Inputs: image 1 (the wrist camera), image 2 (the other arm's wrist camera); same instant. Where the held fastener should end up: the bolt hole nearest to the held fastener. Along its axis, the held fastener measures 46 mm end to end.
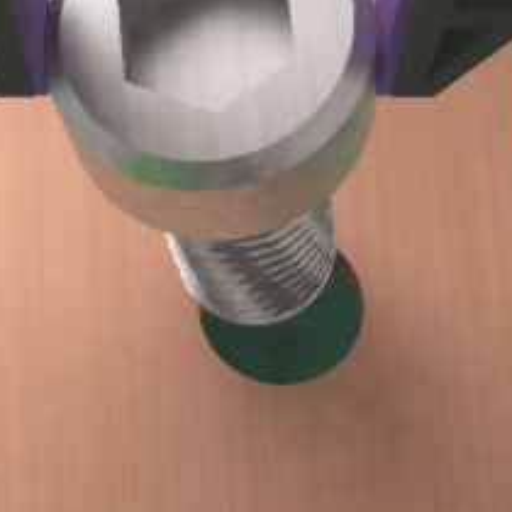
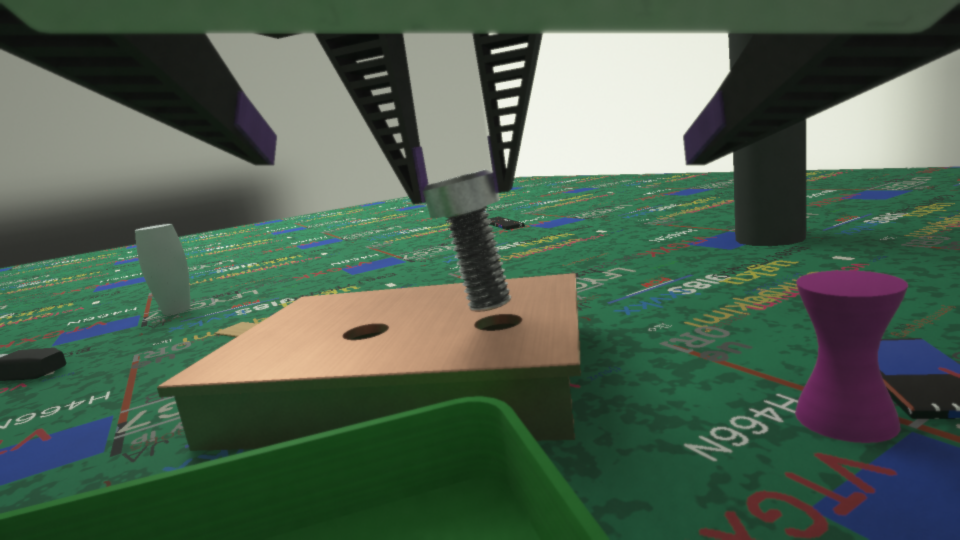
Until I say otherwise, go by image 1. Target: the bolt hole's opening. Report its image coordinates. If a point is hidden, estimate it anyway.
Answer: (281, 305)
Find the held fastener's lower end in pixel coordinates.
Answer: (257, 254)
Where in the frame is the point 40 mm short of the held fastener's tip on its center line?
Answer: (214, 65)
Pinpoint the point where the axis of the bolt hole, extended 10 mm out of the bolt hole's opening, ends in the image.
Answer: (287, 271)
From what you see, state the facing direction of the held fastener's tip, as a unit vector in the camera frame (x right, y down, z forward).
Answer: [0.11, 0.27, 0.96]
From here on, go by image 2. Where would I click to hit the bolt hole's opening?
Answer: (498, 322)
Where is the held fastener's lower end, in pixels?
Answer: (490, 304)
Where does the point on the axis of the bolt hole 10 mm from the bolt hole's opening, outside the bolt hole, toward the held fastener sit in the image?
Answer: (494, 294)
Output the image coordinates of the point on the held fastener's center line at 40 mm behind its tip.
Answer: (461, 195)
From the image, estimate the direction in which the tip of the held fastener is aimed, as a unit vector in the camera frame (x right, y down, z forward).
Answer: [0.25, 0.95, 0.19]
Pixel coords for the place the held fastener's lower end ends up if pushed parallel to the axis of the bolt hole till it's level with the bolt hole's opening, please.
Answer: (492, 319)
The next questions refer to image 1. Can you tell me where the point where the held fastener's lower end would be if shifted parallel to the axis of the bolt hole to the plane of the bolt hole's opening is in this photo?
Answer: (254, 273)
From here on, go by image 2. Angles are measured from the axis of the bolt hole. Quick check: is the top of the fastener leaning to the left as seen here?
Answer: Yes.
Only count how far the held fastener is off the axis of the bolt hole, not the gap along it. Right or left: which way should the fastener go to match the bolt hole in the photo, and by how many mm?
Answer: Right, 1.9 mm
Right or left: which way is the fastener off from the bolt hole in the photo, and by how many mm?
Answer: Left, 1.9 mm
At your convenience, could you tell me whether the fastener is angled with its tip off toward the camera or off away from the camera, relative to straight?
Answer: Toward
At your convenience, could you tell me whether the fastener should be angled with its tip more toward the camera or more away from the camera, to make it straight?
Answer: Away
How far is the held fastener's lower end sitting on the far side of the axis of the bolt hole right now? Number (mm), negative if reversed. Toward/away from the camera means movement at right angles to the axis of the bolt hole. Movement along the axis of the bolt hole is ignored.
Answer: 4.0
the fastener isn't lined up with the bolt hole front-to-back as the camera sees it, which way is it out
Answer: back, away from the camera
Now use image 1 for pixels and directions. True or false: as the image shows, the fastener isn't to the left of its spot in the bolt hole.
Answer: False
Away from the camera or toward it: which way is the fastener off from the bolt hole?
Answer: away
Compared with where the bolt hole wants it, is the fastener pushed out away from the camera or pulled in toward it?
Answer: Pushed out
